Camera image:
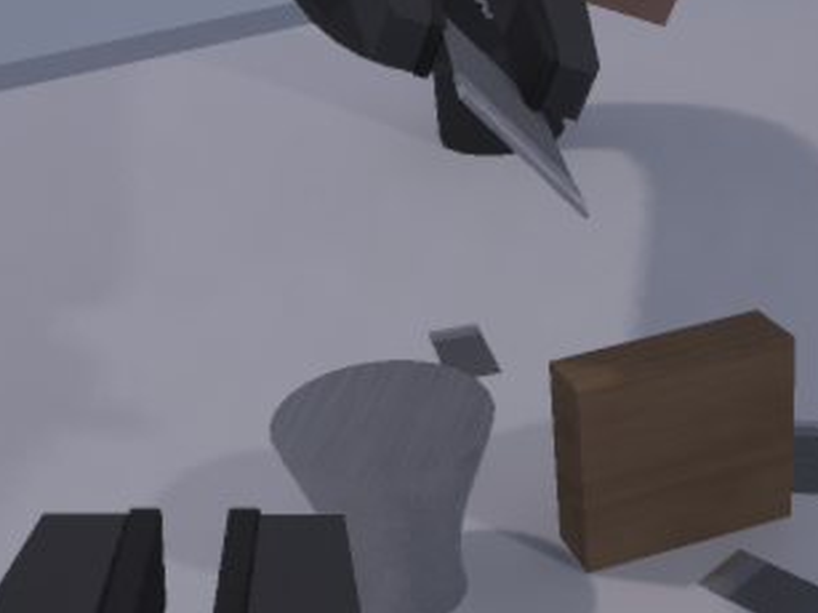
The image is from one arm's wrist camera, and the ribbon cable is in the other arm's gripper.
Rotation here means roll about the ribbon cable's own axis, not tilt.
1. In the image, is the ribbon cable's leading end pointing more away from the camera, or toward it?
toward

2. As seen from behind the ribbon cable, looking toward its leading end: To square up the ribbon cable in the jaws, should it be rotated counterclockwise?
no
